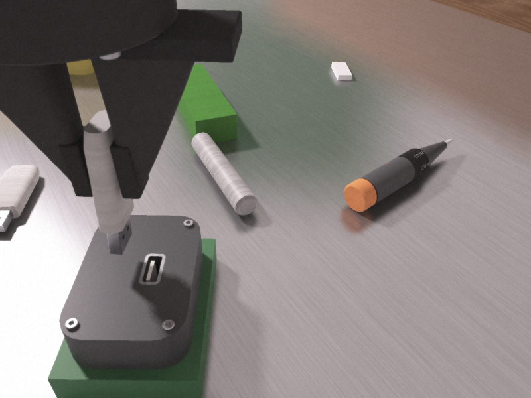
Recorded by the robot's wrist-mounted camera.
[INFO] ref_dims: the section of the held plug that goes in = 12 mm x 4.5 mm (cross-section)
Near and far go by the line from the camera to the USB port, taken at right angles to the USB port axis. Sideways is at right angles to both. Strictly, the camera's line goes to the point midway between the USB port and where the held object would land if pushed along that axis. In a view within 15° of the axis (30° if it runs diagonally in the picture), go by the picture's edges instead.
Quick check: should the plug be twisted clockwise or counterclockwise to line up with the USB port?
counterclockwise
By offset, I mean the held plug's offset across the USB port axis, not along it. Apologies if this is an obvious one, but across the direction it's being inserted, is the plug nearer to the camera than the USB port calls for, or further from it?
further
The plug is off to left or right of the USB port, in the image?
Left
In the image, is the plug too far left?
Yes
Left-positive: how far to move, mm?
-8.8 mm
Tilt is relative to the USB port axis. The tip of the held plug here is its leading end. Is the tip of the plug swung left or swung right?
It's swung left.
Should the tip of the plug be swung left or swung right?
It should be swung right.
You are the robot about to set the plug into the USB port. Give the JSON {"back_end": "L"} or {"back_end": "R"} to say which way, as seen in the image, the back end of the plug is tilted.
{"back_end": "R"}
